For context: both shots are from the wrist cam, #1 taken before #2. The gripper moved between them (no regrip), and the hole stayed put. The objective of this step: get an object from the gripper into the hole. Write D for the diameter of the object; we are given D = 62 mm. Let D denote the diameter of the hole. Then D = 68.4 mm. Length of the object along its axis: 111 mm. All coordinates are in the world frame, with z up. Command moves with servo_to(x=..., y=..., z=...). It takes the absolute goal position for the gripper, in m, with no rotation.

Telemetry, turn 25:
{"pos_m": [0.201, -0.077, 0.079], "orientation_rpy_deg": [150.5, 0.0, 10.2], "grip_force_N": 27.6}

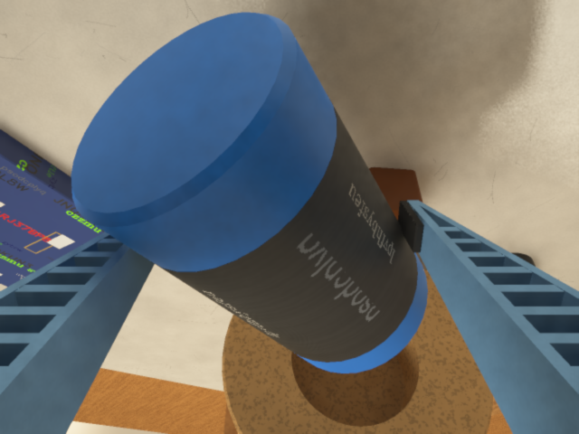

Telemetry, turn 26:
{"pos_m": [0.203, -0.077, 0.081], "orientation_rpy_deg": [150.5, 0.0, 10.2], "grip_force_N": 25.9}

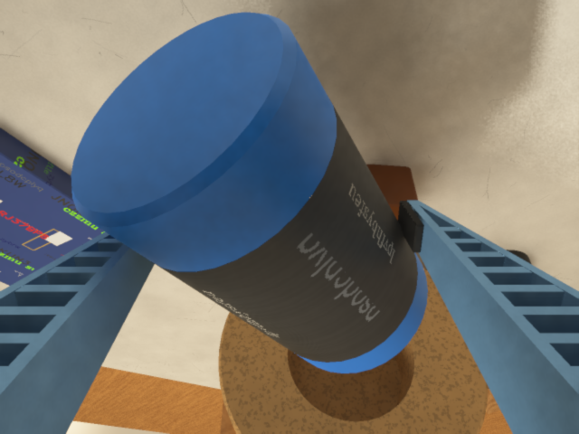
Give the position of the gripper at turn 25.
[0.201, -0.077, 0.079]
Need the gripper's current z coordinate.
0.081
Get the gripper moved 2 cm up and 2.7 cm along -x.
servo_to(x=0.176, y=-0.077, z=0.101)
